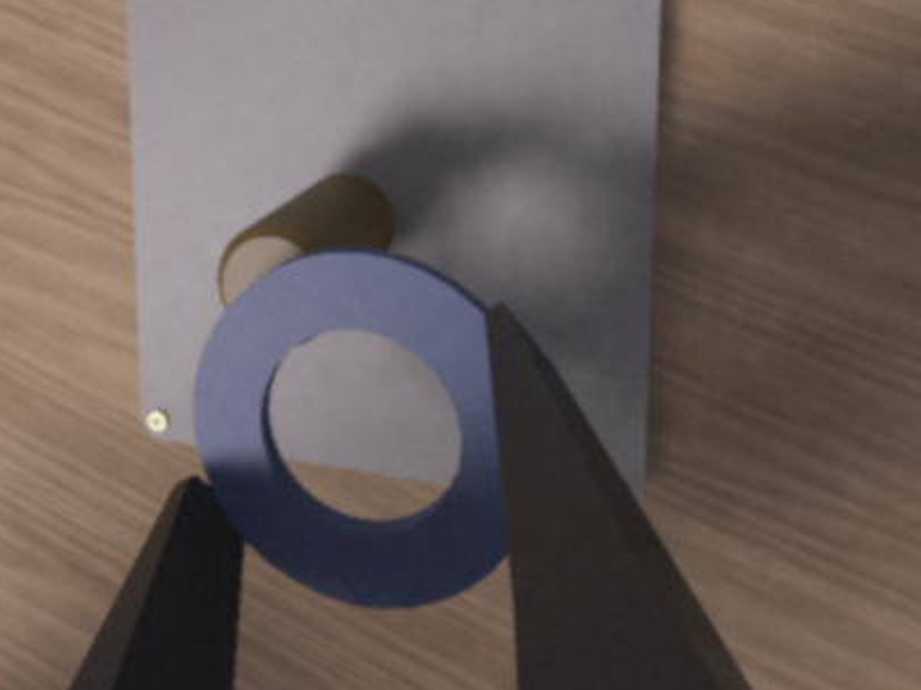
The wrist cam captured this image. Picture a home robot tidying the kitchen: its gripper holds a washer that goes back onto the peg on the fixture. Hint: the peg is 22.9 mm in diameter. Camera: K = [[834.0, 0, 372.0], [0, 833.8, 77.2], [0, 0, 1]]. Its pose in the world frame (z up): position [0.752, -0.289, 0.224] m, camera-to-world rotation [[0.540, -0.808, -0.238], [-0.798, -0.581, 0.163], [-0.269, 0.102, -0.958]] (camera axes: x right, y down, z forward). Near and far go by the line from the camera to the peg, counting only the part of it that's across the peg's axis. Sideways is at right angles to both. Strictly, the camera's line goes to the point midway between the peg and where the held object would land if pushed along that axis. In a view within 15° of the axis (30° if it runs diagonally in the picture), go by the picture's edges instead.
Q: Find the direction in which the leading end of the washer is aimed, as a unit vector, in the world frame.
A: [-0.03, -0.02, -1.00]
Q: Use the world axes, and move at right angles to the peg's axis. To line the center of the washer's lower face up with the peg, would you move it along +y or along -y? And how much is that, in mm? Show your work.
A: Move right ≈ -26.3 mm, along [-0.04, -1.00, 0.00]
Move farther from the camera ≈ -6.1 mm, along [-1.00, 0.04, 0.00]
y: -26.3 × -1.0 + -6.1 × 0.04 = 26.1 mm
Final answer: +y, 26.1 mm
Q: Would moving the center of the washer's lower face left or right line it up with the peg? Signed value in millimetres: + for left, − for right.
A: 26.3
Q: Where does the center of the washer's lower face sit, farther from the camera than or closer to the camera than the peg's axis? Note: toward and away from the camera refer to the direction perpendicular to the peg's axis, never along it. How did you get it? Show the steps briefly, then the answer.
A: Leading end at (364, 421), peg at (271, 289)
Gap along the axis ≈ 2.2 mm
Pushed straight on, it lands at (367, 414)
Its miss has a component of 31.5 px farther from the camera
Scale that way ≈ 5.15 px/mm
Offset = 31.5 / 5.15 = 6.1 mm
Final answer: Farther
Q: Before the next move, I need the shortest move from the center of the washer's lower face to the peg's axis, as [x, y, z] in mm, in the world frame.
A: [7.2, 26.1, 0.0]
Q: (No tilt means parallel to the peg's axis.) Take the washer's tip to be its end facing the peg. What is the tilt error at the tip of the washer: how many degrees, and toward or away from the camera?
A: 2° away from the camera
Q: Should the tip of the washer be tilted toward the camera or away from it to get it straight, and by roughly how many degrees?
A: Toward the camera, 2°
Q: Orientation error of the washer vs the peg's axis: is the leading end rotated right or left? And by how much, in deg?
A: Right, 1°
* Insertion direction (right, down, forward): [0.27, -0.10, 0.96]
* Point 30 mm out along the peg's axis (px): (189, 362)
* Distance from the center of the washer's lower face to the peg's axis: 27.0 mm
